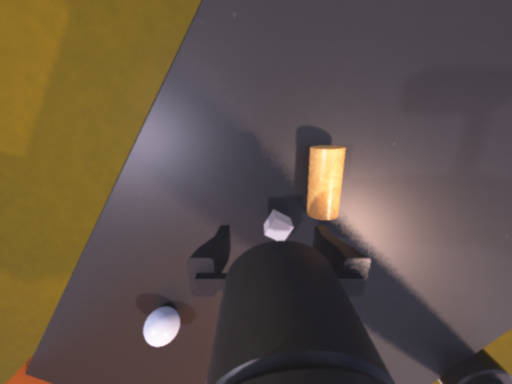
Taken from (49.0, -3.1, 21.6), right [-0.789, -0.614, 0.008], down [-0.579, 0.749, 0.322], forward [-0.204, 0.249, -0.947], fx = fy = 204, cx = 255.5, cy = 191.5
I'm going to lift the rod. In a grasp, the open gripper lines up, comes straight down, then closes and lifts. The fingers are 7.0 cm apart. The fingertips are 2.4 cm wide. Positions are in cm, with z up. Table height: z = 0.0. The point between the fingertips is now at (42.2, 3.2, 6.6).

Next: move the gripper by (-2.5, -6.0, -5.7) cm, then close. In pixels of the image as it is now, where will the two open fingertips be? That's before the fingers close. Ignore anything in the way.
(288, 182) and (354, 182)

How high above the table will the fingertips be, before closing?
0.9 cm

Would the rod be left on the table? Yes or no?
No

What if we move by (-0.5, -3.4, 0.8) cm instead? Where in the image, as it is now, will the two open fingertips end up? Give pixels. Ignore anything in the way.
(260, 215) and (351, 215)

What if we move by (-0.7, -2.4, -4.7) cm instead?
(254, 200) and (322, 201)
